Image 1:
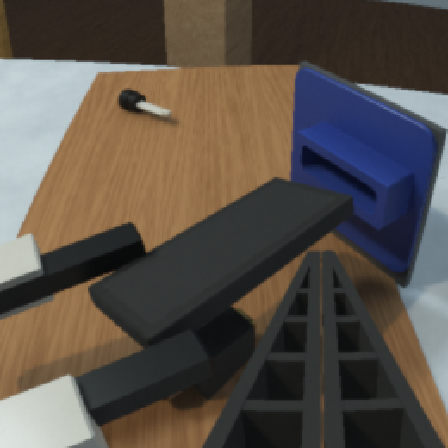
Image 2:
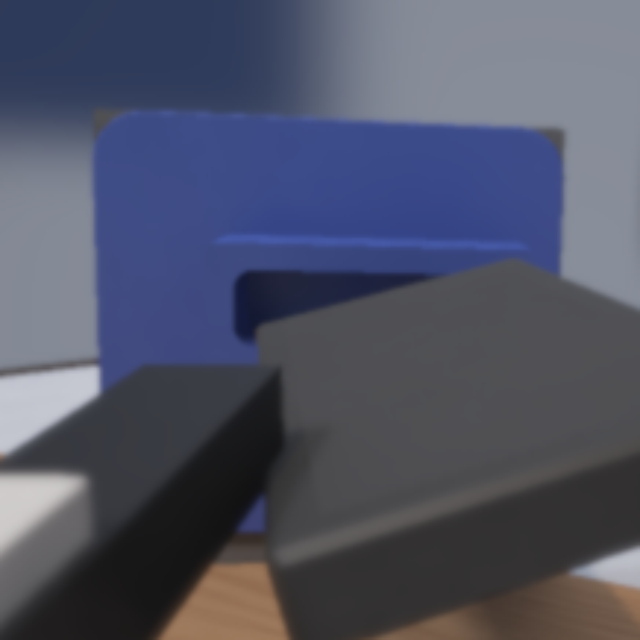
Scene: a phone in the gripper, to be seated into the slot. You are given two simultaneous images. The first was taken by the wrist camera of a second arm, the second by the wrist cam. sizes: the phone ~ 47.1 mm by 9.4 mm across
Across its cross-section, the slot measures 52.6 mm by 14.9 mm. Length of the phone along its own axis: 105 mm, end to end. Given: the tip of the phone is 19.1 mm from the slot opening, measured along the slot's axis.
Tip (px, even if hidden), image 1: (313, 193)
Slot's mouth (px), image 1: (336, 178)
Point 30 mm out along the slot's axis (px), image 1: (288, 201)
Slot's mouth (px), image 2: (373, 310)
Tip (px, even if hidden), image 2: (396, 315)
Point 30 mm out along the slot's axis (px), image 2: (366, 336)
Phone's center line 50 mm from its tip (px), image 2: (449, 374)
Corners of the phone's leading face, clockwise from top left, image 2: (262, 329), (513, 262), (523, 301), (274, 370)
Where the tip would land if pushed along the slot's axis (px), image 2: (398, 300)
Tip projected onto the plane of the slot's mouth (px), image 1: (343, 179)

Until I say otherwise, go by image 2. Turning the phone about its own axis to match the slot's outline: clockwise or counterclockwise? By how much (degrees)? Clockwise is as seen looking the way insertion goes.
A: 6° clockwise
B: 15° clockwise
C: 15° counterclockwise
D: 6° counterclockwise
B

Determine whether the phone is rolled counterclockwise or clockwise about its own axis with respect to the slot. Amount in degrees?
Counterclockwise, 15°

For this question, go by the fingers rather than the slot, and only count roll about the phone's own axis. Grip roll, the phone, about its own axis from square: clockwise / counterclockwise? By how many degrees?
Counterclockwise, 14°

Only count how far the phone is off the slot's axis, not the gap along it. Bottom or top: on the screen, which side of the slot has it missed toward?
top

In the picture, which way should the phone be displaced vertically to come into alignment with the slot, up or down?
Down

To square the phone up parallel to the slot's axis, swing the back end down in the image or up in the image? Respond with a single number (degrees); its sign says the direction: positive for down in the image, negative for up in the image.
-1

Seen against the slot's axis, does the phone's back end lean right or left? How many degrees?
Right, 8°

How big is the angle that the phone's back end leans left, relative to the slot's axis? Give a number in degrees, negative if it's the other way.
-8

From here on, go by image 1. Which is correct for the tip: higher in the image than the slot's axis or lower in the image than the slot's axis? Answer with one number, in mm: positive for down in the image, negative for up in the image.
+1.9

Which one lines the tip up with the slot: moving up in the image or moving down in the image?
Up
